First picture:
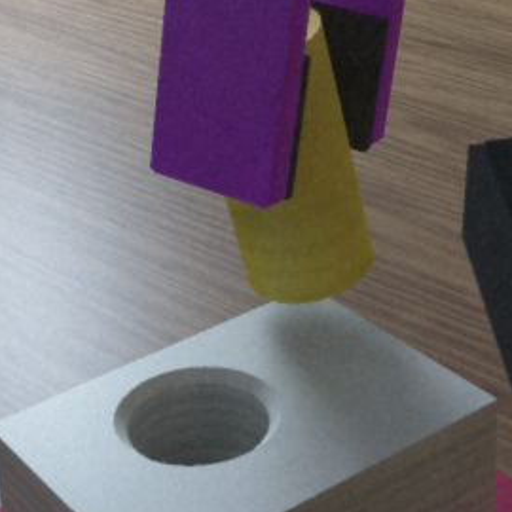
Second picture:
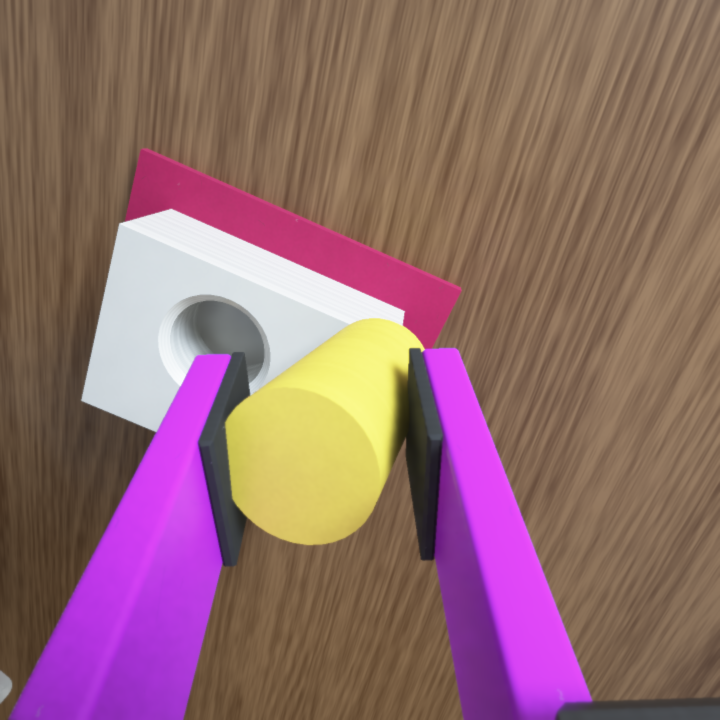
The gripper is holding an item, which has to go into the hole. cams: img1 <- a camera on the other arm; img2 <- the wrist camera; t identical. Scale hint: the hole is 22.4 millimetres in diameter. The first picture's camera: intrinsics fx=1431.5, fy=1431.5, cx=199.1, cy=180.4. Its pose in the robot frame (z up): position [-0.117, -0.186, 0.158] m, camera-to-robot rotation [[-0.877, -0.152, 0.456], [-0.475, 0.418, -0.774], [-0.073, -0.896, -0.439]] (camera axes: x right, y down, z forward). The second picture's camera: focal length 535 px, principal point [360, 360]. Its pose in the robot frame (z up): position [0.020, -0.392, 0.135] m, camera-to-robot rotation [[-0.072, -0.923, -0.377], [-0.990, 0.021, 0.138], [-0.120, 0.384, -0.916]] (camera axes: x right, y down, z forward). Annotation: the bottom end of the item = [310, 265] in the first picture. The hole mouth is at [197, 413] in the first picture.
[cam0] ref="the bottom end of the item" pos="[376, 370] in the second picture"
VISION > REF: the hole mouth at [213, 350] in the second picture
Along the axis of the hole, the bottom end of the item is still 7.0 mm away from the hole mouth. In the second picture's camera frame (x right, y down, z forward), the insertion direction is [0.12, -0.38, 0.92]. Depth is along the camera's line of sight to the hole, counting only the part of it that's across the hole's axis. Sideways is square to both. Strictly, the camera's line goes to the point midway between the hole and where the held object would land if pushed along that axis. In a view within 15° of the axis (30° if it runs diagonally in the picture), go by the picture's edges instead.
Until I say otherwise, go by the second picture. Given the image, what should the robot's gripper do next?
Swing the item's back end 11° right, pivoting on its tip. Shift the item 0.032 m left and 0.020 m to the far side. Then push it straight in.
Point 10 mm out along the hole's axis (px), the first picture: [192, 359]
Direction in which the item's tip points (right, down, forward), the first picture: [0.25, 0.84, 0.48]
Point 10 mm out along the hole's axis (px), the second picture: [196, 368]
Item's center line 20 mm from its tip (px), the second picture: [349, 403]
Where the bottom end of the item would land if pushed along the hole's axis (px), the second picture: [379, 357]
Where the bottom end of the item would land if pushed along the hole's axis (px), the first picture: [312, 300]
